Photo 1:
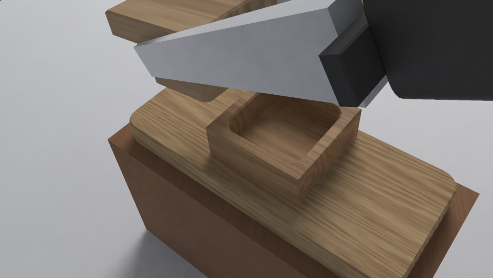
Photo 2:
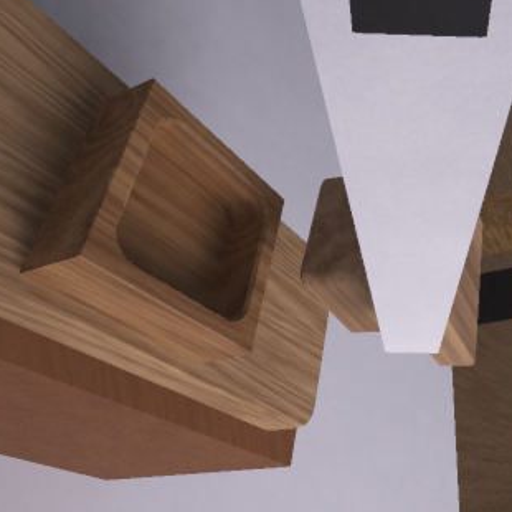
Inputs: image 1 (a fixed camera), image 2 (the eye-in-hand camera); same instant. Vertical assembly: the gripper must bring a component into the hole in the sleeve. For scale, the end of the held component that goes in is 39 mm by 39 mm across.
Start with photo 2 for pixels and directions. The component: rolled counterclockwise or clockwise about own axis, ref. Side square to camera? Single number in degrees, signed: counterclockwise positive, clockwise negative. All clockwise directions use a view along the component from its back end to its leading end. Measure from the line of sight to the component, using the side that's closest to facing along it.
-34
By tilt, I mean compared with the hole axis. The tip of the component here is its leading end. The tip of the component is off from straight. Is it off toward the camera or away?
toward
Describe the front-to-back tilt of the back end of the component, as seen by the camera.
Leaning away from the camera
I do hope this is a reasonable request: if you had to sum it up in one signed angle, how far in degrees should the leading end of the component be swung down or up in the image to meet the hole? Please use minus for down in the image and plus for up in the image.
-7°
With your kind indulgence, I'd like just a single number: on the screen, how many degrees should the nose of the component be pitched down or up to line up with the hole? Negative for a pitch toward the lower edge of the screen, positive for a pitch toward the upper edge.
-7°
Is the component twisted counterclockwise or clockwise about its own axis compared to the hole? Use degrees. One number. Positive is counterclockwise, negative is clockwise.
0
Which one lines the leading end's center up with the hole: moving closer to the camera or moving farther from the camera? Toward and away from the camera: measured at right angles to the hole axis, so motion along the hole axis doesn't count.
Closer
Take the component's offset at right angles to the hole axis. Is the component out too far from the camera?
Yes
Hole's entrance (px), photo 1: (284, 117)
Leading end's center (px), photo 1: (206, 74)
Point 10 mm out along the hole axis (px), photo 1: (284, 103)
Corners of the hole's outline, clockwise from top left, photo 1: (222, 125), (275, 78), (345, 110), (294, 165)
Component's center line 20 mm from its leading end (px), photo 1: (198, 38)
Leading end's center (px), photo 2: (337, 257)
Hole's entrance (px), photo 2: (205, 221)
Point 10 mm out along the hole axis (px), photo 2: (233, 213)
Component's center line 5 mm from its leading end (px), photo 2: (351, 256)
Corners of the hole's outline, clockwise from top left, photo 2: (165, 110), (270, 203), (242, 326), (111, 246)
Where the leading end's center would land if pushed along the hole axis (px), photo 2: (301, 266)
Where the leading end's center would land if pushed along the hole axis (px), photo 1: (210, 95)
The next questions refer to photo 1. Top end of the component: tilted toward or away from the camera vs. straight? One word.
away
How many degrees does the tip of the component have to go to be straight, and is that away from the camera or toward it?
7°, away from the camera
